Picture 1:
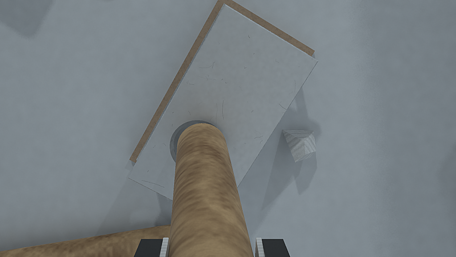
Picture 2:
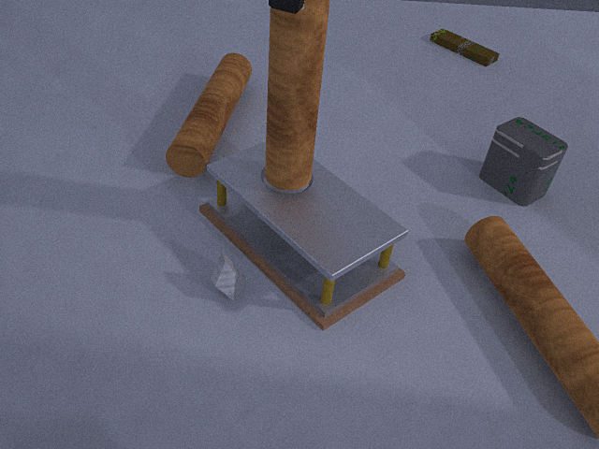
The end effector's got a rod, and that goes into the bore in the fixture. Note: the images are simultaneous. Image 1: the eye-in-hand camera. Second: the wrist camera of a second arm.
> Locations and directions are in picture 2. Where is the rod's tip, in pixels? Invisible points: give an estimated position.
(288, 174)

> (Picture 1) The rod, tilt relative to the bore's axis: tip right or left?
Left

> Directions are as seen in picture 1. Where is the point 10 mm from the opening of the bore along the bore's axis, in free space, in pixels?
(196, 154)

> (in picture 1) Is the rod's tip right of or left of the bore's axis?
Right

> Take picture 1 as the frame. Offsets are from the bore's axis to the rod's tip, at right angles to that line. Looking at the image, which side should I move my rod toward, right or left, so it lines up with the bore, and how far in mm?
Left, 2 mm

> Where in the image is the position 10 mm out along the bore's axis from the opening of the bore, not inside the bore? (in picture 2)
(288, 160)

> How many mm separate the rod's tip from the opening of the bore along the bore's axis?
3 mm

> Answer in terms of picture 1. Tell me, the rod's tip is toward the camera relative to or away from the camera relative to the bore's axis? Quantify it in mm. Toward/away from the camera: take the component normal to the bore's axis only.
Toward, 1 mm

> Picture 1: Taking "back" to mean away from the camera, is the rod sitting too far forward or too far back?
too far forward

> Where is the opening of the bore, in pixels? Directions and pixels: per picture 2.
(287, 176)

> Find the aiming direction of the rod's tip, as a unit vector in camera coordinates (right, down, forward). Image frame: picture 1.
[-0.08, -0.29, 0.95]

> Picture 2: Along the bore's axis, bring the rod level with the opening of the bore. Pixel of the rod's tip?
(287, 179)

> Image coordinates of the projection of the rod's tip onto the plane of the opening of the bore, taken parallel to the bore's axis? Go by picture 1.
(202, 144)

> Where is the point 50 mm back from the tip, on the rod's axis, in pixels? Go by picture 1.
(205, 190)

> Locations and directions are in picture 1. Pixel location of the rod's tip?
(201, 146)

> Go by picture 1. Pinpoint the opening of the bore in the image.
(197, 147)
